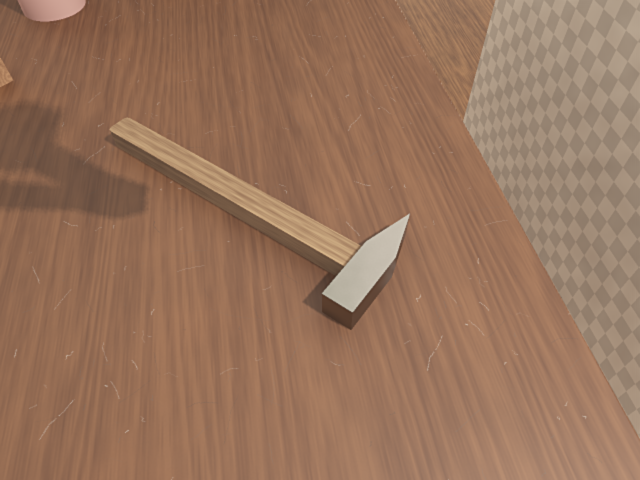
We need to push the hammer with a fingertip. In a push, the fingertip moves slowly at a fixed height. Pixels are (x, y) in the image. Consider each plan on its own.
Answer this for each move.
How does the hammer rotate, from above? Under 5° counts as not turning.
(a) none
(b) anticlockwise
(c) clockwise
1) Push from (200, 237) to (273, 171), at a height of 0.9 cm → c
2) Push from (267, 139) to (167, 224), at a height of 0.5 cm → b
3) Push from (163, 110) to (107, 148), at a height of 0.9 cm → b
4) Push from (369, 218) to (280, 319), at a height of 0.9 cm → b
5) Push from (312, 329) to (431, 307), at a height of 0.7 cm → b
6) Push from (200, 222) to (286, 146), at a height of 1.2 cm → c
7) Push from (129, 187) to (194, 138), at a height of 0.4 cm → c
